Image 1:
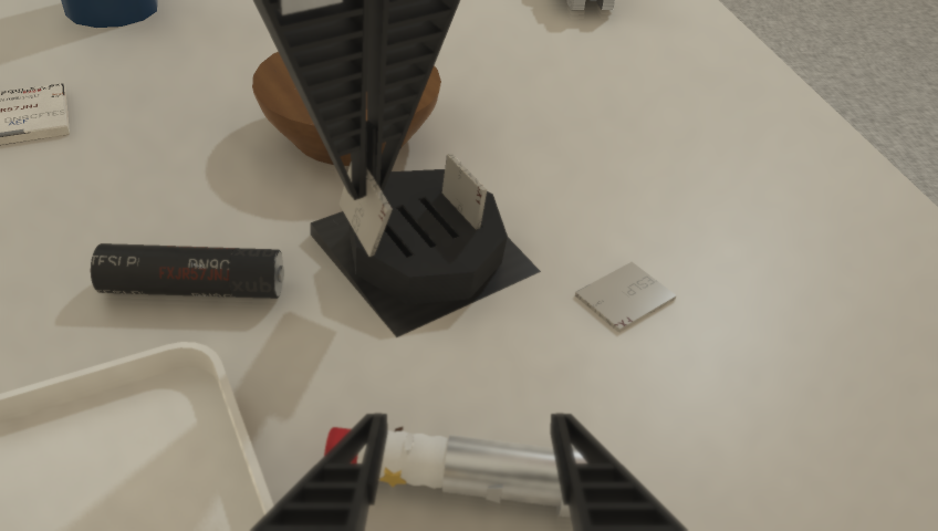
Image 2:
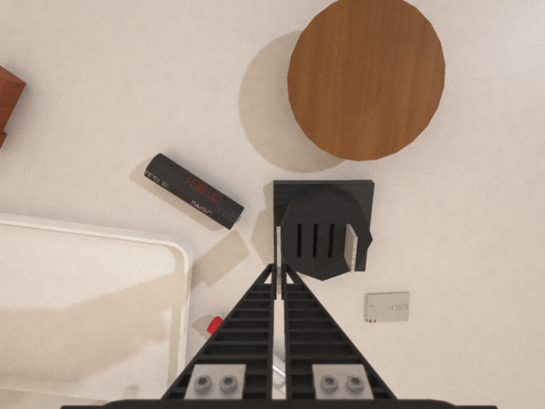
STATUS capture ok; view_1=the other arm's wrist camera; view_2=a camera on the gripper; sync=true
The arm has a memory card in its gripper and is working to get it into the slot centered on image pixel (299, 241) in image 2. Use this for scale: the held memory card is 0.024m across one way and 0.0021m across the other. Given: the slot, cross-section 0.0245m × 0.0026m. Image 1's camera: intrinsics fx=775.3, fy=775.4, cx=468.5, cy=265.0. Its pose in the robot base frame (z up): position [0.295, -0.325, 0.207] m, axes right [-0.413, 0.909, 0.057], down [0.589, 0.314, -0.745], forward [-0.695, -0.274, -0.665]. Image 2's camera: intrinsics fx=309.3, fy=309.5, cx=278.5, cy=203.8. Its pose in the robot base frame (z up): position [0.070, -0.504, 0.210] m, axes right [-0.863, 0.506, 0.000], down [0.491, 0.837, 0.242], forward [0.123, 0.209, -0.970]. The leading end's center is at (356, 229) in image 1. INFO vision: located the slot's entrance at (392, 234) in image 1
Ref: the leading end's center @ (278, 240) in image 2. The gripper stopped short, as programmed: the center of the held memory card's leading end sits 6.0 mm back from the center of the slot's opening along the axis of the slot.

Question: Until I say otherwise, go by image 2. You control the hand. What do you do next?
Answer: Swing the memory card's back end 17 deg closer to the camera, pivoting on its leading end. Shift the memory card 13.3 mm right and 4.6 mm farther from the camera. Then slide it straight in.
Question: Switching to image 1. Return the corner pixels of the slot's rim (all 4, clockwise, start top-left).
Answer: (373, 216), (379, 214), (412, 254), (406, 256)
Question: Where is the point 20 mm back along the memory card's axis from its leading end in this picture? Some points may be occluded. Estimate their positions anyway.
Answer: (366, 200)
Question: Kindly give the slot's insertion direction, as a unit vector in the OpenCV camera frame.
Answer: [-0.12, 0.68, 0.72]
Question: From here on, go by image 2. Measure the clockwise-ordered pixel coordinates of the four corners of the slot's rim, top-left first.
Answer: (297, 224), (301, 224), (300, 257), (297, 257)
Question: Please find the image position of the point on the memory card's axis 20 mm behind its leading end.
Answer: (278, 264)
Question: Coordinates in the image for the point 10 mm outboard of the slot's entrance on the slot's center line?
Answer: (300, 248)
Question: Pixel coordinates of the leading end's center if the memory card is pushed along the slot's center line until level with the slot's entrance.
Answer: (278, 236)
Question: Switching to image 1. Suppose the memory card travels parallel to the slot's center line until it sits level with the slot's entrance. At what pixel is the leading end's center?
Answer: (356, 240)
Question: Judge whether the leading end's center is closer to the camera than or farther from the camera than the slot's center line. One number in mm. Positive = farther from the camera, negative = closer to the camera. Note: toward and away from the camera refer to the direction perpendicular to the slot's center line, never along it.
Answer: -4.1
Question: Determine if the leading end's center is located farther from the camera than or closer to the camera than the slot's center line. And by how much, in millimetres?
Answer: 4.1 mm closer
